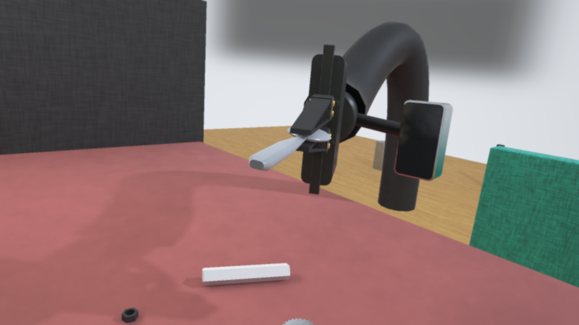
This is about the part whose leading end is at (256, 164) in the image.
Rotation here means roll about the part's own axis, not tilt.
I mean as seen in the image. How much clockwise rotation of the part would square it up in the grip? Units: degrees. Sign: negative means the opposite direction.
-7
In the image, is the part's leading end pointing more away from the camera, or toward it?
Toward
